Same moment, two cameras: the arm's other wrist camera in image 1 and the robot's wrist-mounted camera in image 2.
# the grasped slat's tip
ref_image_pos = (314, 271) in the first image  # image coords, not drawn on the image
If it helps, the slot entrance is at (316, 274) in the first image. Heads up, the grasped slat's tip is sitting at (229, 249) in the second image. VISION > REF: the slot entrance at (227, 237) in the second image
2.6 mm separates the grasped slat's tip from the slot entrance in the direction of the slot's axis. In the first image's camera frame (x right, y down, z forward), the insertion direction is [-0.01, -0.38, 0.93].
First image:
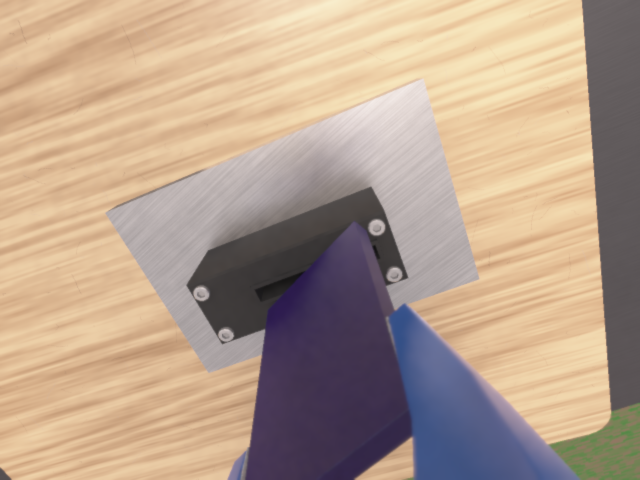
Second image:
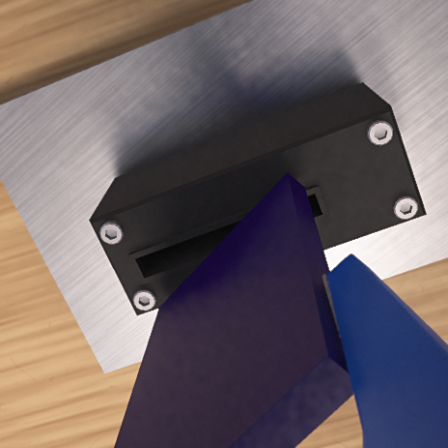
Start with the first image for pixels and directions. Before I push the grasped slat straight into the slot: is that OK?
Not yet. Tilt the grasped slat's back end 3.4° nearer to the camera, pivoting on its tip. Twist it 26.8° clockwise, as seen from its back end. Move the grasped slat 0.7 mm to the right and 2.6 mm further from the camera. Then slide it straight in.
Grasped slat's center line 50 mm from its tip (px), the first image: (319, 352)
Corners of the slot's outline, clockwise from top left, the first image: (254, 289), (375, 244), (380, 258), (260, 302)
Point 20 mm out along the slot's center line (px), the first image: (316, 297)
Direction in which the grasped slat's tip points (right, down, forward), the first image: [-0.04, -0.43, 0.90]
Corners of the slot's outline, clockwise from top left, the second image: (134, 258), (314, 193), (322, 214), (144, 278)
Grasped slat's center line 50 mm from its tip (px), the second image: (220, 341)
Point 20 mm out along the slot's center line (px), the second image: (226, 269)
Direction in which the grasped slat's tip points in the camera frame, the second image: [0.05, -0.23, 0.97]
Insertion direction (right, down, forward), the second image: [0.02, -0.29, 0.96]
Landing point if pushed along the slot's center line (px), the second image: (229, 245)
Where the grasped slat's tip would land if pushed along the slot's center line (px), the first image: (314, 269)
